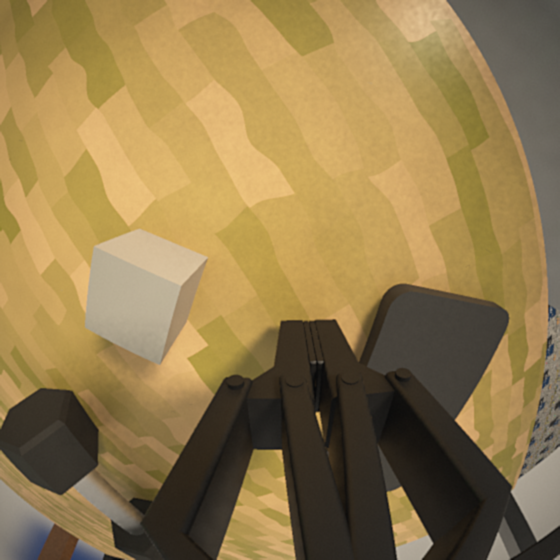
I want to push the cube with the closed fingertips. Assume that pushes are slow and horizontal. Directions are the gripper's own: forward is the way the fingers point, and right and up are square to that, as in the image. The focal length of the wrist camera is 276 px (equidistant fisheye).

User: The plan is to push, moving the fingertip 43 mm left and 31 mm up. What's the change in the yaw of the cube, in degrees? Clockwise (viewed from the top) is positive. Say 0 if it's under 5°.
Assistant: -25
